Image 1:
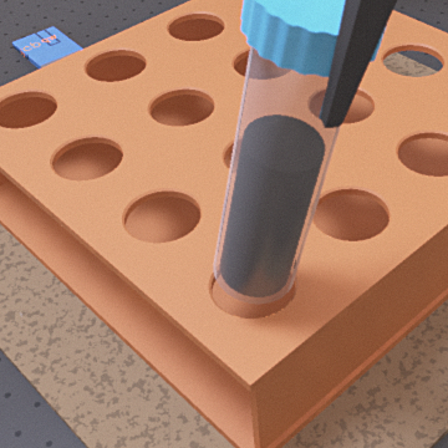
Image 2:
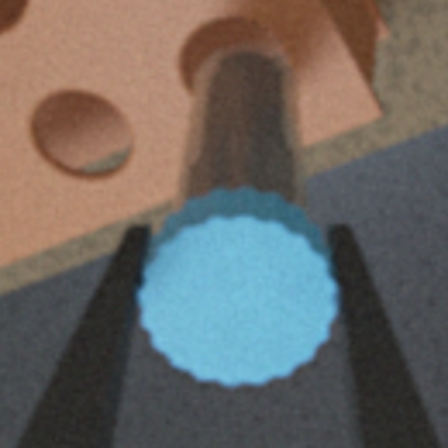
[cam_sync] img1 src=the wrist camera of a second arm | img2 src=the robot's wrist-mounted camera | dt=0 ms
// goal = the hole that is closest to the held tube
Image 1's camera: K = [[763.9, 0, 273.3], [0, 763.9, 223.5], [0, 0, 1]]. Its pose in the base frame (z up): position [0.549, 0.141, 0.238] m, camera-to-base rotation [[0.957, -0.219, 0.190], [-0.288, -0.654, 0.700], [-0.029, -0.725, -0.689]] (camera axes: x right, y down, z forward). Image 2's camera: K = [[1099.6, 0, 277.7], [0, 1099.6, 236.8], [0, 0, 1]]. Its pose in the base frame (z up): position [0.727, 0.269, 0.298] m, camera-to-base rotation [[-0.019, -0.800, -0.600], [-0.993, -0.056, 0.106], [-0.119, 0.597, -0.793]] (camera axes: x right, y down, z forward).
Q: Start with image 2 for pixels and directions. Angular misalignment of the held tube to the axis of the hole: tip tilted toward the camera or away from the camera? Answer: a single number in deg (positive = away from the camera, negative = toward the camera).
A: 11
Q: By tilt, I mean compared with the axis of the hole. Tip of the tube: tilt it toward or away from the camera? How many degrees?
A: Toward, 11°
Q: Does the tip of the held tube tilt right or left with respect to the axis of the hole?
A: left
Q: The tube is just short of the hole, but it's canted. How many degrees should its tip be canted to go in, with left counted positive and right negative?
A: -5°
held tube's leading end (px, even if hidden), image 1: [253, 272]
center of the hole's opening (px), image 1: [253, 283]
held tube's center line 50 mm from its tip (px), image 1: [279, 163]
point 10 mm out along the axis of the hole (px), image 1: [251, 263]
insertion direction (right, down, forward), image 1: [0.03, 0.72, 0.69]
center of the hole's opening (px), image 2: [234, 69]
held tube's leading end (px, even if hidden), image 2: [246, 92]
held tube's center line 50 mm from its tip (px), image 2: [243, 172]
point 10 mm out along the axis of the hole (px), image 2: [228, 88]
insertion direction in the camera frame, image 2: [0.12, -0.60, 0.79]
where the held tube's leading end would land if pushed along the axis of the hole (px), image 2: [251, 72]
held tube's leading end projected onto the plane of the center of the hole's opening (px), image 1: [255, 293]
